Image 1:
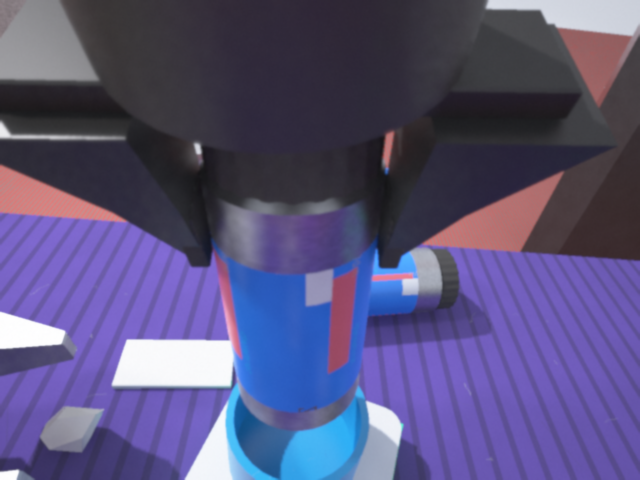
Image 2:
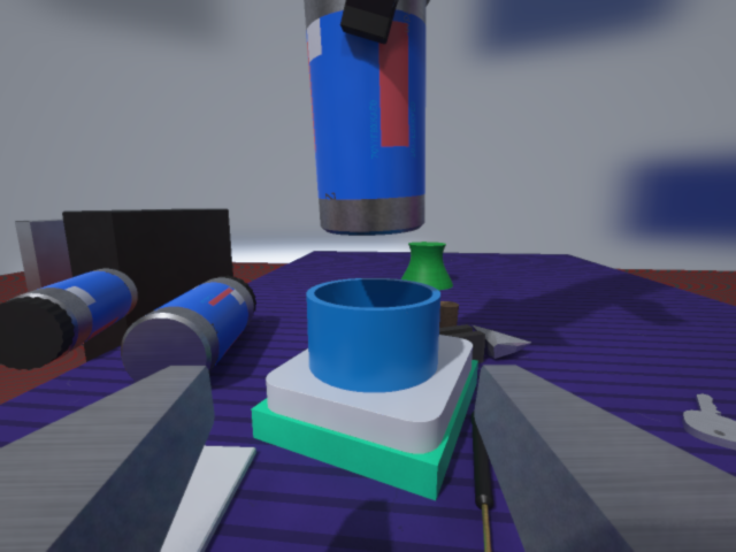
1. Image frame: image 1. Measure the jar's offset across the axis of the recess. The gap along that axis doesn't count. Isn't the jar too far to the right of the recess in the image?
No

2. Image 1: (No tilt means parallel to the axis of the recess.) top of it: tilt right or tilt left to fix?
right

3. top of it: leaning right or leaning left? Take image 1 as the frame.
left
